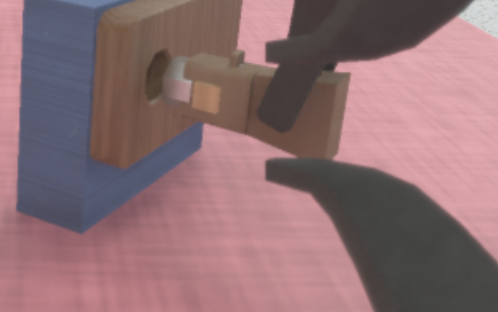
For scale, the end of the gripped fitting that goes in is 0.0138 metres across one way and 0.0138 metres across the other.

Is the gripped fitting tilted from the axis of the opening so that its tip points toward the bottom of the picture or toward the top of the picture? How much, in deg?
0°

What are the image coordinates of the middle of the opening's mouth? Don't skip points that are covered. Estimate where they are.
(158, 76)

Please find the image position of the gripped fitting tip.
(172, 79)

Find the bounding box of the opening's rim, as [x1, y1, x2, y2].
[146, 51, 170, 101]

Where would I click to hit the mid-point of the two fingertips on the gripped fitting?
(283, 116)

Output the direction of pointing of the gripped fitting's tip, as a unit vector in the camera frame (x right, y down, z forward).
[-0.86, -0.22, 0.47]

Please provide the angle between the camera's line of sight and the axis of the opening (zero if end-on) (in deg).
65

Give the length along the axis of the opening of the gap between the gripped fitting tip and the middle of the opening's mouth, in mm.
4.4

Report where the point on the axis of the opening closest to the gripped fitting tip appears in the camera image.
(172, 79)

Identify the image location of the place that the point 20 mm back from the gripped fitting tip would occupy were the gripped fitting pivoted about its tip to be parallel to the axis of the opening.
(235, 95)

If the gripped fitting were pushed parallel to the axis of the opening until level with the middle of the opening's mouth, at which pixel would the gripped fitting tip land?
(158, 76)
